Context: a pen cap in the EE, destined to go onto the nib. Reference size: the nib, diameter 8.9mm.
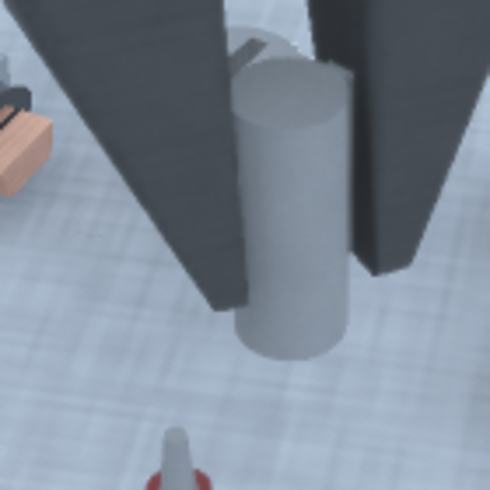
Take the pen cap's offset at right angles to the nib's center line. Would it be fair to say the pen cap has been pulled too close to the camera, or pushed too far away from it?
pushed
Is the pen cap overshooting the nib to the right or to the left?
right
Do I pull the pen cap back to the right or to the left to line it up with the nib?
left
